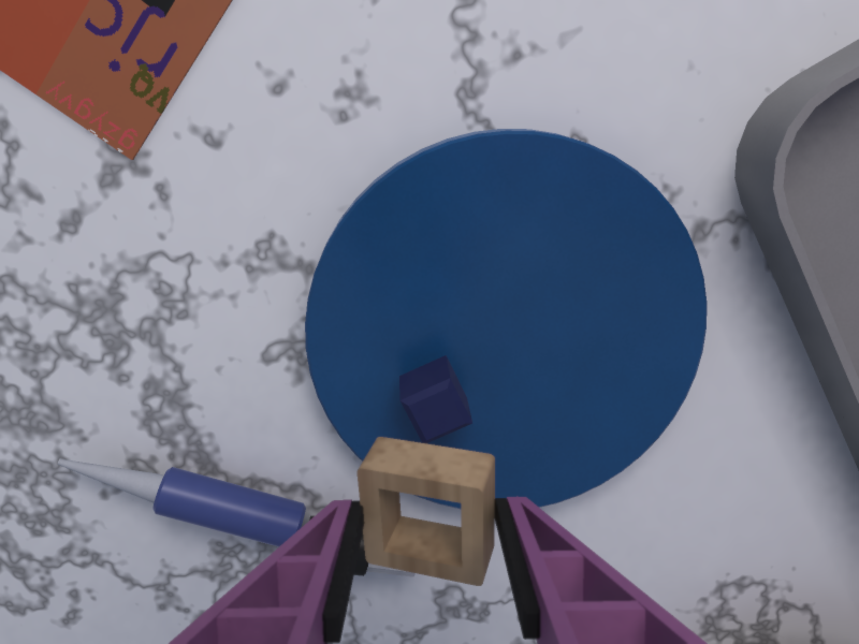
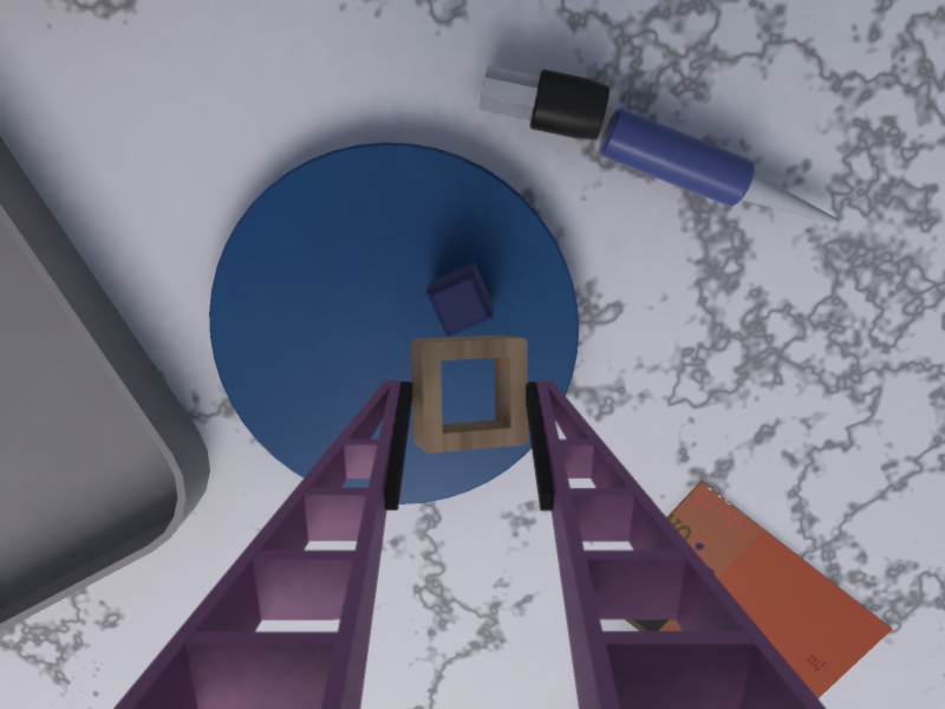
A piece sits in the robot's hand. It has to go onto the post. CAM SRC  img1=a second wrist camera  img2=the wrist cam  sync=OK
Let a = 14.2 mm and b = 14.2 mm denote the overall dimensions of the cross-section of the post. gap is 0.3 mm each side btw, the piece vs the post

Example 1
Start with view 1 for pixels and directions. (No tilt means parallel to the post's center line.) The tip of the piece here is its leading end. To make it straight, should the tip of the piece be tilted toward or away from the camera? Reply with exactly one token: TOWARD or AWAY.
AWAY
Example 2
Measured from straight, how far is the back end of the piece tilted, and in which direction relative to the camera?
7°, away from the camera
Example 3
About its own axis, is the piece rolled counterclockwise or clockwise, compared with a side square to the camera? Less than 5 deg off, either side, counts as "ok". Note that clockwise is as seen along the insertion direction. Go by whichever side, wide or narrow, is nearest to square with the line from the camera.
Counterclockwise
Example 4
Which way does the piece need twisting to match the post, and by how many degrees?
Counterclockwise, 24°
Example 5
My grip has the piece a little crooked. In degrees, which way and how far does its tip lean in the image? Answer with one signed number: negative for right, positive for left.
-20°
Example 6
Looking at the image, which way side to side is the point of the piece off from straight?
Right
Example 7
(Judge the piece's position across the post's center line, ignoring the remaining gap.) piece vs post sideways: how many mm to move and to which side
2 mm, right
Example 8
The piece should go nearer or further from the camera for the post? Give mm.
Further, 8 mm.
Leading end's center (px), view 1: (436, 492)
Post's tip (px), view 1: (437, 414)
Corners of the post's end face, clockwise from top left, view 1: (408, 405), (447, 388), (465, 423), (426, 440)
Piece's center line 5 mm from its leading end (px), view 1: (428, 510)
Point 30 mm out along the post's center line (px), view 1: (444, 475)
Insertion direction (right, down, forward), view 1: [-0.05, -0.32, 0.95]
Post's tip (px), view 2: (459, 305)
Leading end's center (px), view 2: (462, 388)
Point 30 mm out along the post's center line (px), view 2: (454, 330)
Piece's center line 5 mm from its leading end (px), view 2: (469, 391)
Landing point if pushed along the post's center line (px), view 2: (469, 335)
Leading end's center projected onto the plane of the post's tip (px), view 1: (425, 385)
